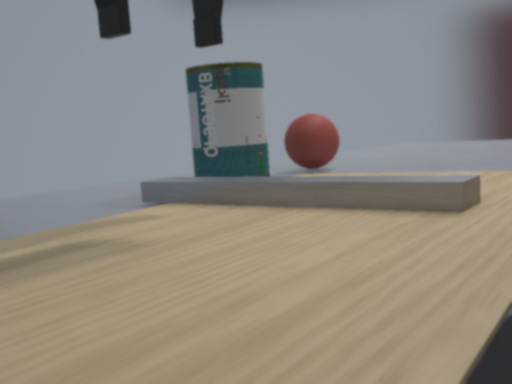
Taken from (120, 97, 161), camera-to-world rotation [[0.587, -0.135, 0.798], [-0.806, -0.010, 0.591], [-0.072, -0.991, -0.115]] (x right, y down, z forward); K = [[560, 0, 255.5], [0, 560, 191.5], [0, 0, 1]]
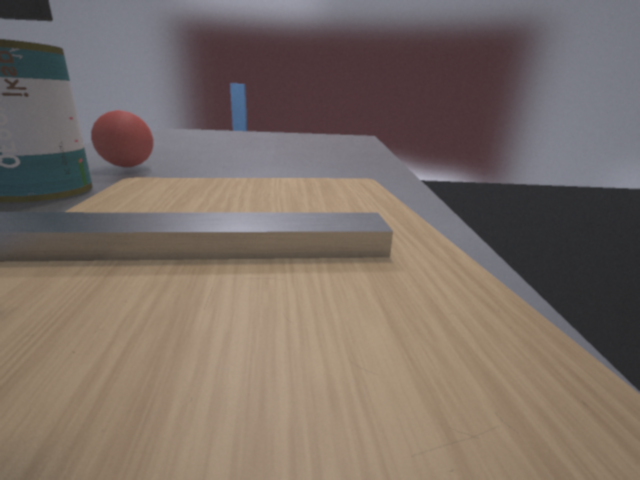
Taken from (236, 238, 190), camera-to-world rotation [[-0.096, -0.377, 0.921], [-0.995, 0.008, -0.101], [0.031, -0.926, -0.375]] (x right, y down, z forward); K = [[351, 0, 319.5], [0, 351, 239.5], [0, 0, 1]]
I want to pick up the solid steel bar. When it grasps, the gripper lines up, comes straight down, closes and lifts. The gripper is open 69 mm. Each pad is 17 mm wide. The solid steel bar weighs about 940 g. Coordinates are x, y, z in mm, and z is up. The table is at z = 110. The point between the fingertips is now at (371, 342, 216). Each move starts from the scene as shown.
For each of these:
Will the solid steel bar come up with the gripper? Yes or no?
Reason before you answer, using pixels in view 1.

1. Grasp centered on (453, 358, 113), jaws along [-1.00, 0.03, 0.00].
Open fingertips: (209, 197) and (267, 185)
Their height above the table: 3 mm
Way in: a finger hits the solid steel bar at (193, 181).
Answer: No

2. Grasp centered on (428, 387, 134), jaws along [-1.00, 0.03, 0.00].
Open fingertips: (153, 173) and (218, 163)
Their height above the table: 24 mm
Way in: clear.
Between the pads: nothing. They close 8 mm short of it.
Answer: No
